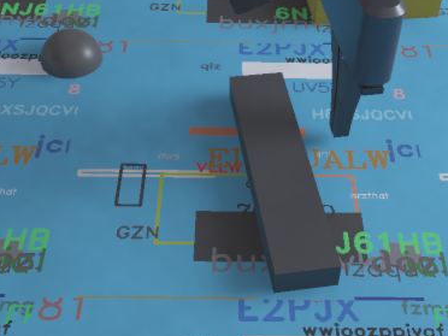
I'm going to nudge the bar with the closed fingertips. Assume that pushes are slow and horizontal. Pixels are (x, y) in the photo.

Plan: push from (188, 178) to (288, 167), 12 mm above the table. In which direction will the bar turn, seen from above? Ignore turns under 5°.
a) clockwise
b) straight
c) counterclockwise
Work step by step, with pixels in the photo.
In the photo, it goes mostly right.
The center of mass is at (278, 170).
The push's line passes through the center of mass.
Pushing right, through the center of mass, slides it with almost no turn.
Answer: b
